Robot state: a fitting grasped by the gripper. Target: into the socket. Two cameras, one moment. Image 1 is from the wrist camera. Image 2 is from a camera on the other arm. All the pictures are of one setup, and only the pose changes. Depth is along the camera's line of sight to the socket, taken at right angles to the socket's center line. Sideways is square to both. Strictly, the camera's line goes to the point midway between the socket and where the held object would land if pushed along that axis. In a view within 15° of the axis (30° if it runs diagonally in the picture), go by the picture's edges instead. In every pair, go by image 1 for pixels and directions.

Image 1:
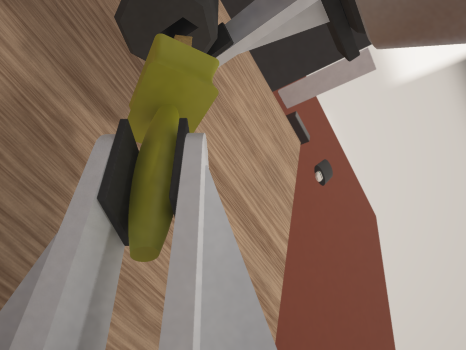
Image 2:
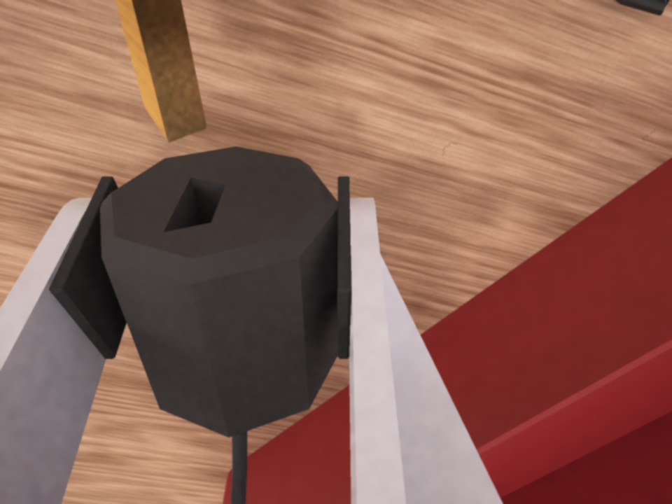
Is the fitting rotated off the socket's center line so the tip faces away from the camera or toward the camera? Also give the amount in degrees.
Toward, 2°
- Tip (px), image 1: [177, 49]
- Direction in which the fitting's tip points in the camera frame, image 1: [-0.01, -0.80, 0.59]

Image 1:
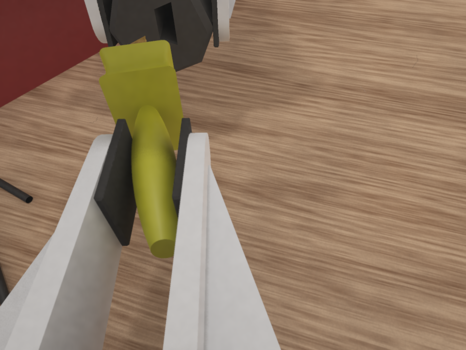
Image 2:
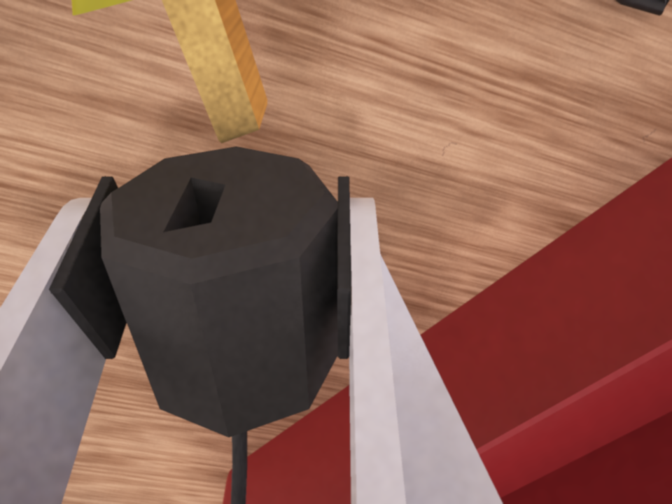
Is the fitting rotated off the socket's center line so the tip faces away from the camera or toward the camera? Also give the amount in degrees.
Away, 5°
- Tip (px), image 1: [141, 55]
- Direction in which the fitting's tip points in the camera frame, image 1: [-0.23, -0.76, 0.60]

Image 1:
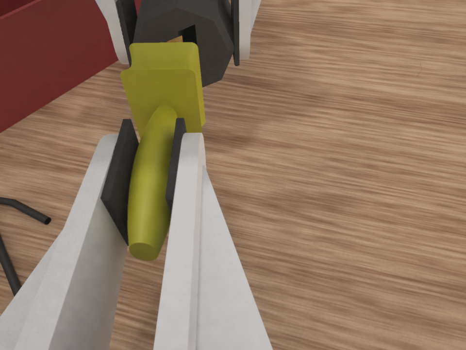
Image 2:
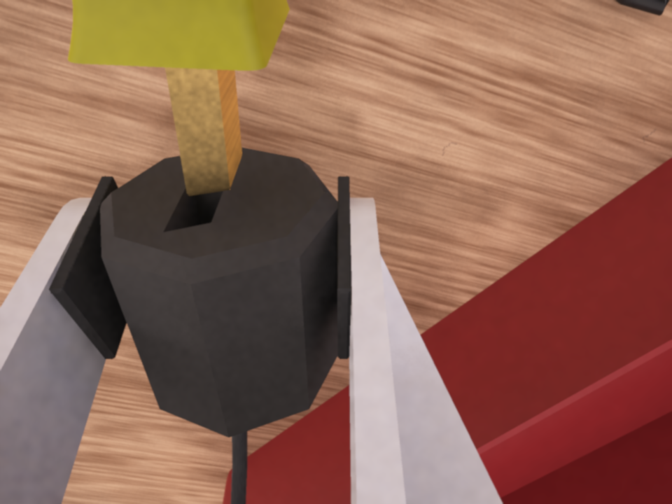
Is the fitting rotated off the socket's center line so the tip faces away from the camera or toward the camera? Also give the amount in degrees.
Toward, 1°
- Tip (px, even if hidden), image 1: [177, 54]
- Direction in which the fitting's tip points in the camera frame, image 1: [-0.02, -0.78, 0.63]
